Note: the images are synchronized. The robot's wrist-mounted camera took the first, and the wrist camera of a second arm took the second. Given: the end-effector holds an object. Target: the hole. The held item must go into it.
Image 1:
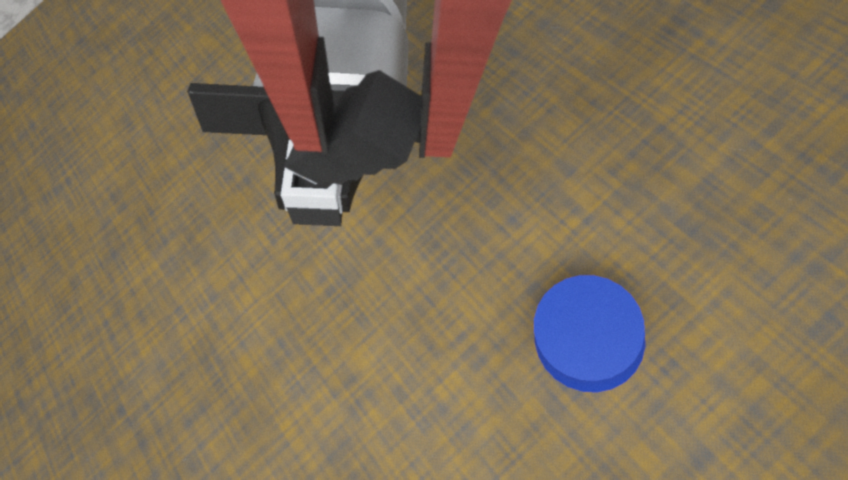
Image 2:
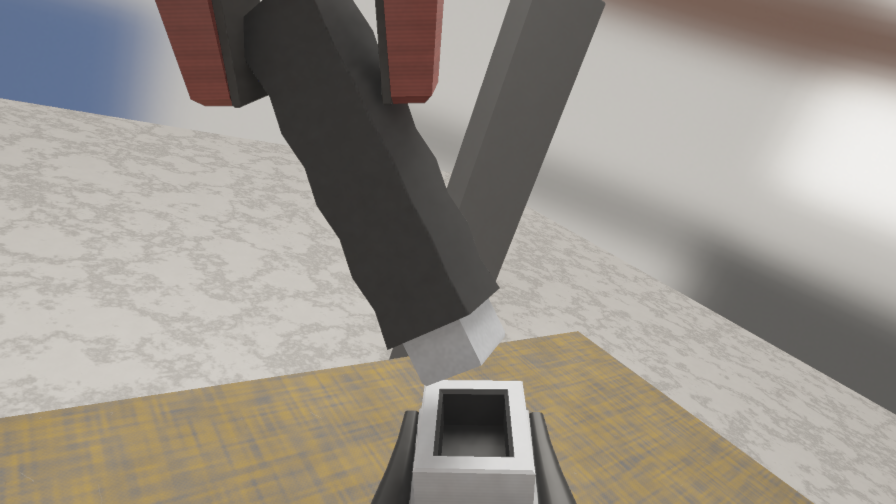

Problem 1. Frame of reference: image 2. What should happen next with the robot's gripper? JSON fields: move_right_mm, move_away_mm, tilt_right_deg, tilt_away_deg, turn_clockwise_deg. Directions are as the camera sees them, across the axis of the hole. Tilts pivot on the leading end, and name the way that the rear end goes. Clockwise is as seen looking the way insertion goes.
{"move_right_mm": 0.9, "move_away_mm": -2.3, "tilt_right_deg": 26, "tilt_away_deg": -22, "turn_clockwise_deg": -15}
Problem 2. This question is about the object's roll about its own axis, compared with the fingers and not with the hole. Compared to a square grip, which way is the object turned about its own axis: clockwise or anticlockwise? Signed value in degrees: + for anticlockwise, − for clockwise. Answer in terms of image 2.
-20
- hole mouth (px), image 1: (311, 167)
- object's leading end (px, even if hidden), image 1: (309, 157)
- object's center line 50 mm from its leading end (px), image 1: (369, 128)
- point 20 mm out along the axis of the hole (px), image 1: (302, 133)
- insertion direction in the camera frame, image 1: [-0.05, 0.40, 0.91]
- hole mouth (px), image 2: (473, 419)
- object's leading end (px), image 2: (467, 360)
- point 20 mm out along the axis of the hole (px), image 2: (473, 315)
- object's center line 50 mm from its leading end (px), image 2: (332, 85)
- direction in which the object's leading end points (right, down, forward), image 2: [0.44, 0.90, -0.01]
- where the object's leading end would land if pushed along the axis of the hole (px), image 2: (468, 410)
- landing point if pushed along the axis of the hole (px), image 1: (313, 173)
